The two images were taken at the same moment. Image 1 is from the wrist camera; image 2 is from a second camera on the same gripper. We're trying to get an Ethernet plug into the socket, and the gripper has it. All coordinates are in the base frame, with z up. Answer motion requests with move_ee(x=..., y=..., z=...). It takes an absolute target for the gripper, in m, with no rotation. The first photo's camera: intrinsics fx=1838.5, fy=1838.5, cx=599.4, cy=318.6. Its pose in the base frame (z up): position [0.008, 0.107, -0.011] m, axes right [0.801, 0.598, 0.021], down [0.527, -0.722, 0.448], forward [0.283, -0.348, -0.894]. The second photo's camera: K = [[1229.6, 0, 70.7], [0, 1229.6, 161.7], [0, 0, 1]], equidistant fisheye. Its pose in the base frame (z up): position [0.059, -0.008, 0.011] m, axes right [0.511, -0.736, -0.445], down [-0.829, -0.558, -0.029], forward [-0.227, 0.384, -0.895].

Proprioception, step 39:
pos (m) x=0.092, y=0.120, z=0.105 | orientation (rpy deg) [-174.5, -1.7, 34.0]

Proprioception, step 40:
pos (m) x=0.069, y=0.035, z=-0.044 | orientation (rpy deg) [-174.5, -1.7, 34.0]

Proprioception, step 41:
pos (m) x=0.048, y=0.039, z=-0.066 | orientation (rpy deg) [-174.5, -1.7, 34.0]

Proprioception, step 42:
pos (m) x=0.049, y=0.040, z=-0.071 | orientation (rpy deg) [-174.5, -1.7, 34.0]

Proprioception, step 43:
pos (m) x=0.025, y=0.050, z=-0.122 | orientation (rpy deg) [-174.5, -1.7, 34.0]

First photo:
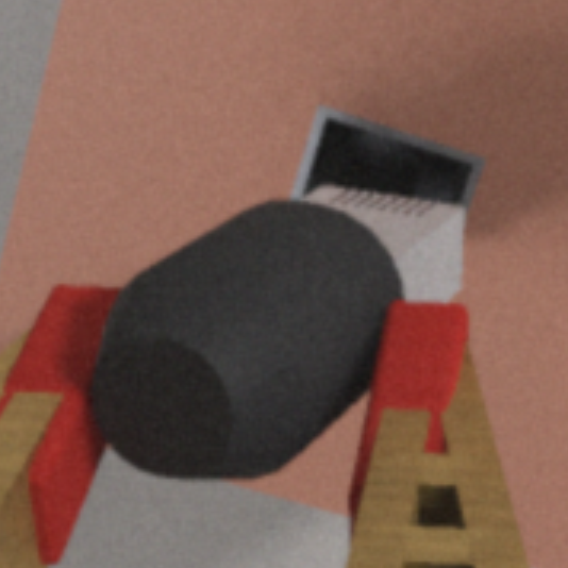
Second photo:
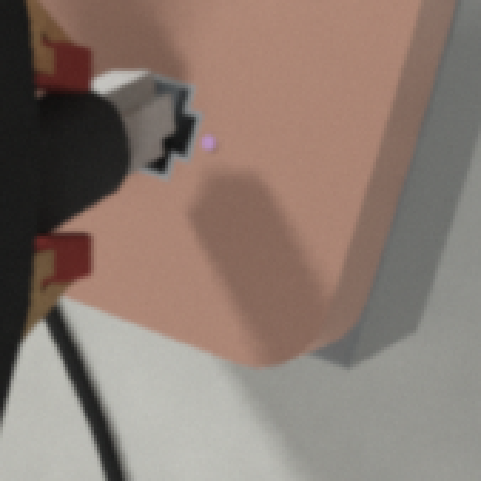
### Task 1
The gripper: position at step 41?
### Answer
x=0.048, y=0.039, z=-0.066
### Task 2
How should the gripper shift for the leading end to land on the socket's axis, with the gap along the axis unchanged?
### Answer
move_ee(x=0.023, y=0.050, z=-0.122)
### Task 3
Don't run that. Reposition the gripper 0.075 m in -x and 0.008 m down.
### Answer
move_ee(x=-0.050, y=0.050, z=-0.130)
